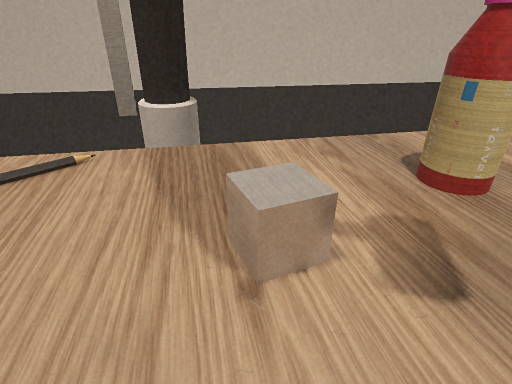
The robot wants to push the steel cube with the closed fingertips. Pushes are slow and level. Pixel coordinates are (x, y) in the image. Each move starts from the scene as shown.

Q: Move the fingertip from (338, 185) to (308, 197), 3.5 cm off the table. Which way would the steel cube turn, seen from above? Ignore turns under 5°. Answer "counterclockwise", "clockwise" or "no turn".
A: clockwise

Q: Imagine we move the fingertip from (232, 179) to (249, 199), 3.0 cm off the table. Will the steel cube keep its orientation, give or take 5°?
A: No.

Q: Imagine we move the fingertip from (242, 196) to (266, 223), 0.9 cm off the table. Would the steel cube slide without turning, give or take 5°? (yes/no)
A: yes
